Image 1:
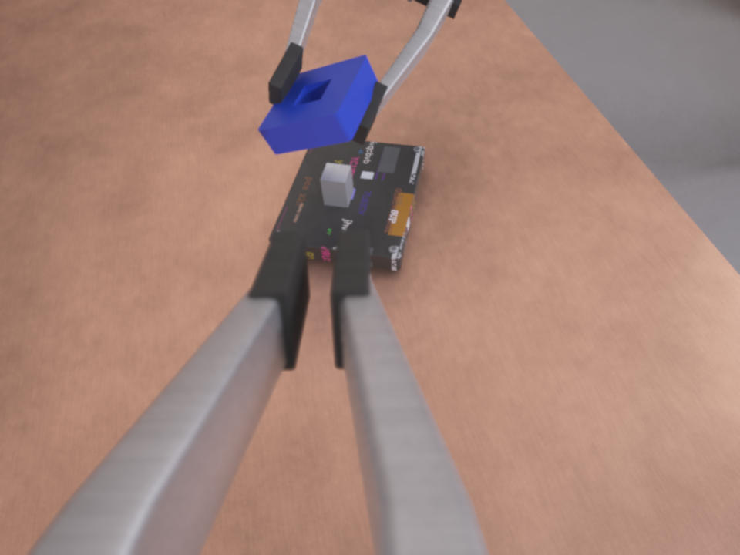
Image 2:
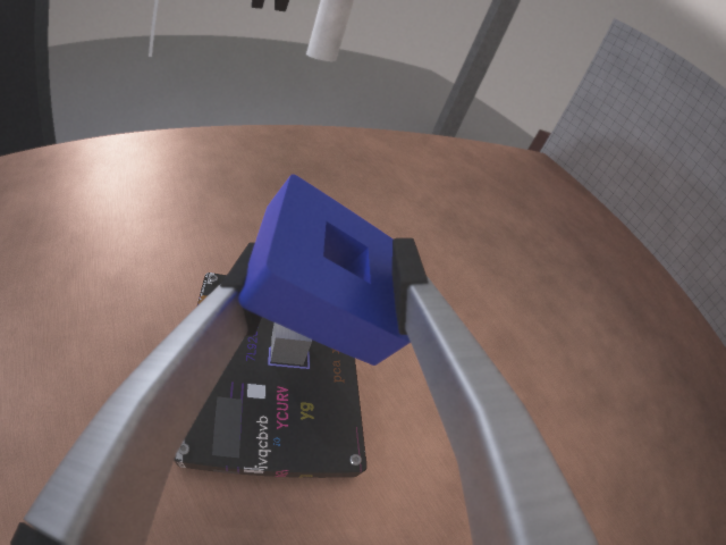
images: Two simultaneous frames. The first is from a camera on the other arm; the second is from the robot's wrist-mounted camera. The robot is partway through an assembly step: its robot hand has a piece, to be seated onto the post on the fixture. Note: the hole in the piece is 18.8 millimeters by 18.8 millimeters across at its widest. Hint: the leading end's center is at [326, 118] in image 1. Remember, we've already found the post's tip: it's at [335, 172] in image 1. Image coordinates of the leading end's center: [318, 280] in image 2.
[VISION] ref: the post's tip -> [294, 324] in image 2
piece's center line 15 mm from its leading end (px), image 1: [314, 96]
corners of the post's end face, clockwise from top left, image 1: [326, 162], [351, 165], [345, 182], [320, 179]
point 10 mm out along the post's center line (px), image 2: [297, 311]
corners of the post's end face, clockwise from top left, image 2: [277, 308], [311, 312], [312, 341], [275, 337]
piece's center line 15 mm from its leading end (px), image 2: [343, 255]
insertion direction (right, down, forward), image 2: [-0.31, 0.68, 0.67]
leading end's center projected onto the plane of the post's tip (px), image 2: [300, 335]
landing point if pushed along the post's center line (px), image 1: [333, 166]

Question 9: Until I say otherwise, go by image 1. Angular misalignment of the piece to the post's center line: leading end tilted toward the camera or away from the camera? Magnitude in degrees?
toward, 8 degrees

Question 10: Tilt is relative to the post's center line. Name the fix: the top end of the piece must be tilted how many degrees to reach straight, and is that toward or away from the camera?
8 degrees toward the camera

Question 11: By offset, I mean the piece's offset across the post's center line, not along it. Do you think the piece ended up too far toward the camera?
No

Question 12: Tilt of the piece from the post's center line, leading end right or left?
right

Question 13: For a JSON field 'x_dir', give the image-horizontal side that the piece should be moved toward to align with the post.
right

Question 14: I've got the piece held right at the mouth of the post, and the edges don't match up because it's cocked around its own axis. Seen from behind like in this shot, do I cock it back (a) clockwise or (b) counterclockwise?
b

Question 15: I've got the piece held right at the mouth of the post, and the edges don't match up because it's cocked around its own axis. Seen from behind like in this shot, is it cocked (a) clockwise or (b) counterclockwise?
a

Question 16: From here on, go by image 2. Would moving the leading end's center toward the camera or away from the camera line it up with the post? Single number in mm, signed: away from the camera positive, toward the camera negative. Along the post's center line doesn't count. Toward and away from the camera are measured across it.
4.5

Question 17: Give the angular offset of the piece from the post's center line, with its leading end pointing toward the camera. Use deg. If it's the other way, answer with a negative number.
5

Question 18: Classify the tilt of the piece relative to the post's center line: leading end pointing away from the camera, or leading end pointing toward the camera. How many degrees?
toward, 5 degrees
